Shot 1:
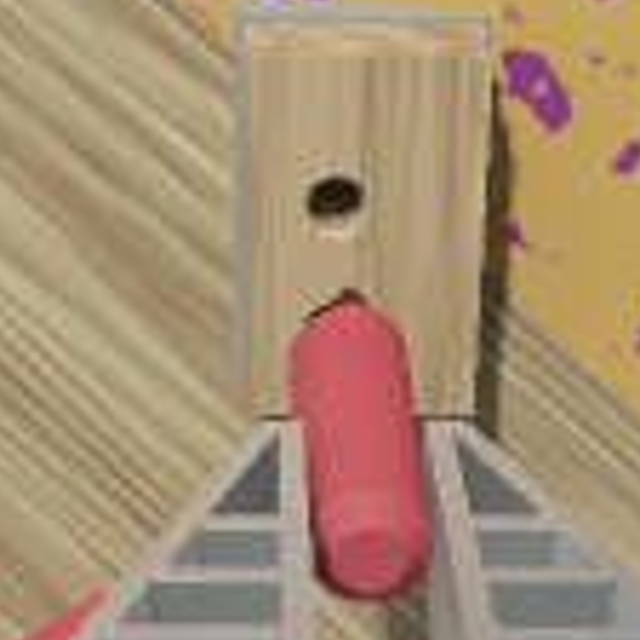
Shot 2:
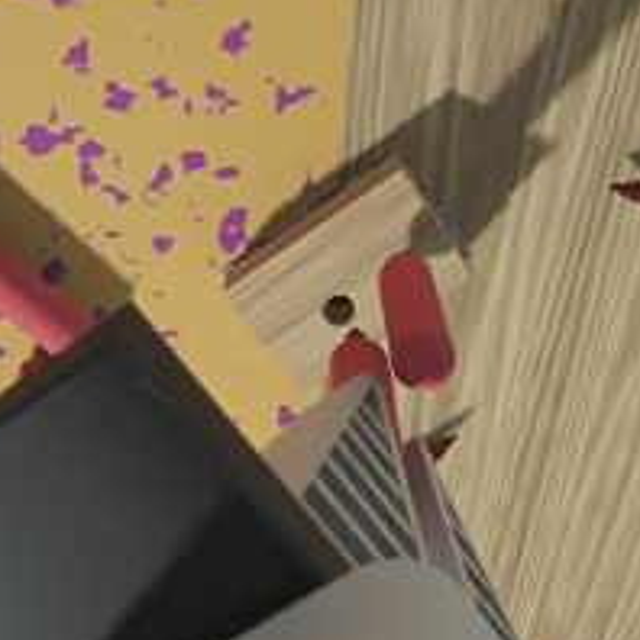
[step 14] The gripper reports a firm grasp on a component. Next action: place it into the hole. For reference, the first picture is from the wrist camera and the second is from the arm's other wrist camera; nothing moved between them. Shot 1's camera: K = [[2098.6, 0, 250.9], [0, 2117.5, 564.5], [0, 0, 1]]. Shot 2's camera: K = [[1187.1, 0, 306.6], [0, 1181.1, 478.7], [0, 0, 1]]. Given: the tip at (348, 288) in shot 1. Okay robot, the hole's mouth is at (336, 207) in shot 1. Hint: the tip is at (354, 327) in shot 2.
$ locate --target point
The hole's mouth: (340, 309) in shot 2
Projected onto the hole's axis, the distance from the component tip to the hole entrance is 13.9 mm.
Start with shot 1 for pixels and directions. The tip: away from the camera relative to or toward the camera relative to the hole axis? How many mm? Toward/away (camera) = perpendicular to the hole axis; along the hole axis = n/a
Away, 2.8 mm
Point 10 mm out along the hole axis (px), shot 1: (340, 244)
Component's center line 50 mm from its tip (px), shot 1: (369, 553)
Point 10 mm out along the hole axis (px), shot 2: (341, 331)
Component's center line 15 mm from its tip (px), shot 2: (358, 365)
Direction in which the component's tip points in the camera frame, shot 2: [-0.01, -0.49, 0.87]
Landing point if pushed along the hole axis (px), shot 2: (351, 297)
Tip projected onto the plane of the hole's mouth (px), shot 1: (343, 235)
